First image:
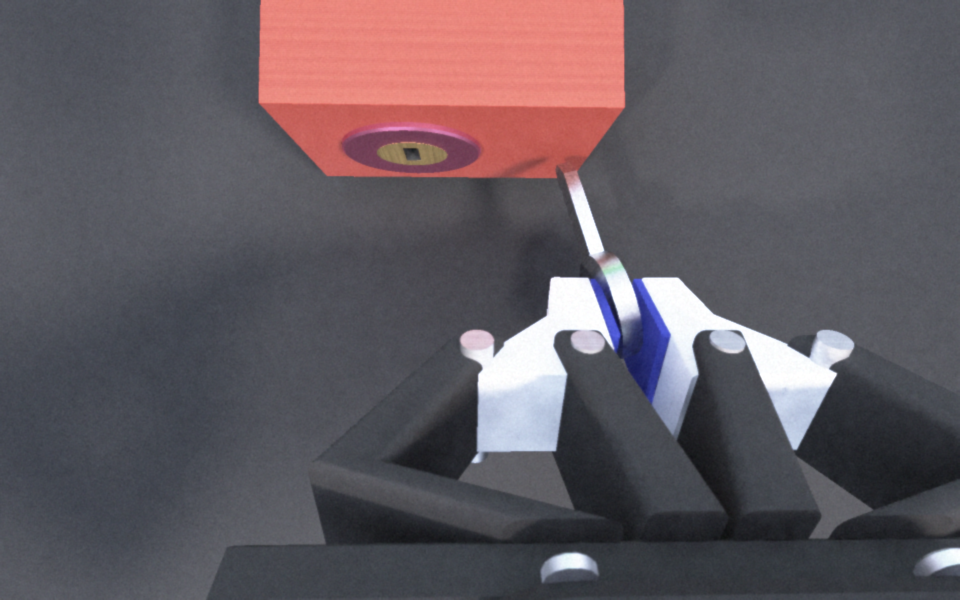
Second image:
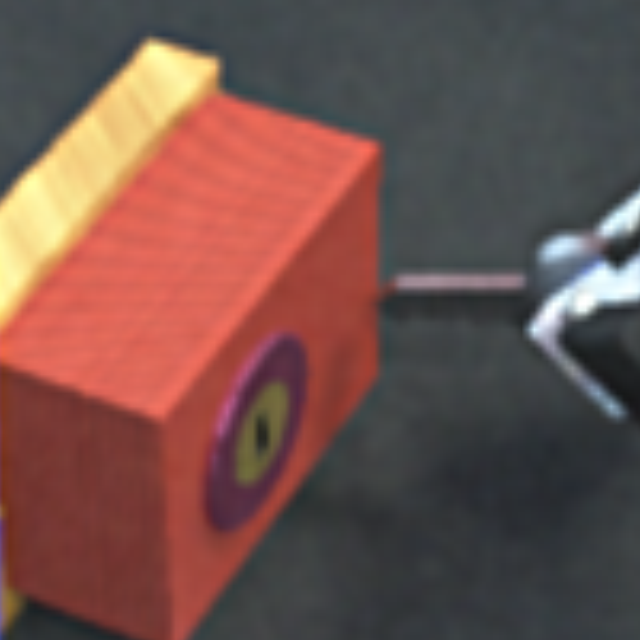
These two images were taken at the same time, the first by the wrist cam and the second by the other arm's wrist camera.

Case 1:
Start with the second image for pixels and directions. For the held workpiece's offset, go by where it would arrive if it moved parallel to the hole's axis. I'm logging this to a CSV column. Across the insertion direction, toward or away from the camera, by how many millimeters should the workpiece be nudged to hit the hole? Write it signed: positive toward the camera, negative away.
19.8
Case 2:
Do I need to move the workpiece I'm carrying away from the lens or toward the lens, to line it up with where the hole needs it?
I need to move it toward the lens.
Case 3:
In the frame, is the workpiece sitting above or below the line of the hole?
Above
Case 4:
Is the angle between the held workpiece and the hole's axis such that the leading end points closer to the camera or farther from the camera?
Closer
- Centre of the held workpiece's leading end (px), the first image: x=562, y=165
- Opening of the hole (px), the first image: x=412, y=154
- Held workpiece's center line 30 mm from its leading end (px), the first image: x=612, y=317
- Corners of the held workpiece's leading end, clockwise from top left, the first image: x=556, y=164, x=569, y=161, x=567, y=166, x=555, y=169
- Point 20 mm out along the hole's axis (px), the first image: x=411, y=262
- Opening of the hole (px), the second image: x=261, y=433
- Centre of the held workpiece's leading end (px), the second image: x=378, y=302
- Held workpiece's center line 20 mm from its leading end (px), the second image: x=536, y=304
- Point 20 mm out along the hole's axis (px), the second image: x=413, y=487
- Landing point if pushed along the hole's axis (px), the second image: x=366, y=298
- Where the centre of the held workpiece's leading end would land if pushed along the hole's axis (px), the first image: x=562, y=157
